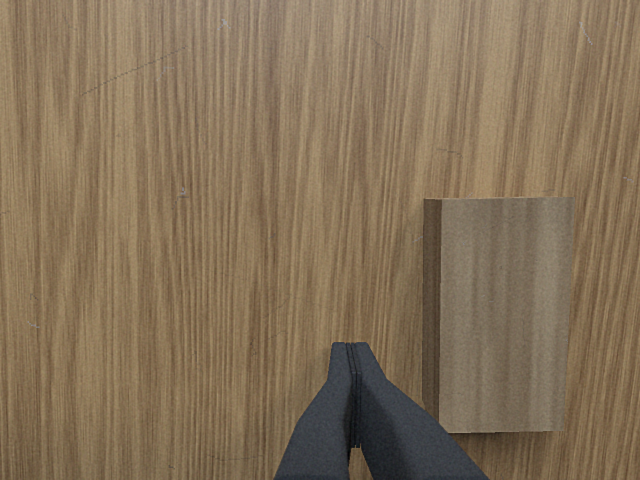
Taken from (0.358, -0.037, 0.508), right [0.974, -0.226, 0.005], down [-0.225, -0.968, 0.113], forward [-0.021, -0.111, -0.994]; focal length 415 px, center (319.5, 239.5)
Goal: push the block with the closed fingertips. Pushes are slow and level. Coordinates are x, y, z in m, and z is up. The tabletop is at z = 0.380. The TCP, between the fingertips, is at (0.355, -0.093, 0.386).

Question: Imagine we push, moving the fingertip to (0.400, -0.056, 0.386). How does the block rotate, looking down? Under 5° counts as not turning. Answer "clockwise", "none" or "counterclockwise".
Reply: clockwise

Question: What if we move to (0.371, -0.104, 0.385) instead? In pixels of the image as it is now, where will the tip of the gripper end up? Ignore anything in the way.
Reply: (405, 395)
